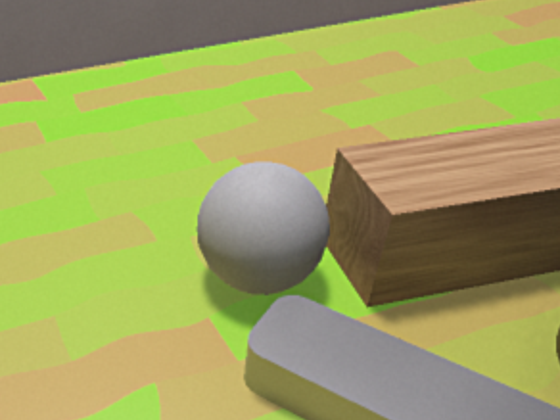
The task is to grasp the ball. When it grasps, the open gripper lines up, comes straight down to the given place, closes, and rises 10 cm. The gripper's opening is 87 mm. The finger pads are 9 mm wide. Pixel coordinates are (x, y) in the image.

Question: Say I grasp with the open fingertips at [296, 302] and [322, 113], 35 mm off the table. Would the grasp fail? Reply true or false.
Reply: true
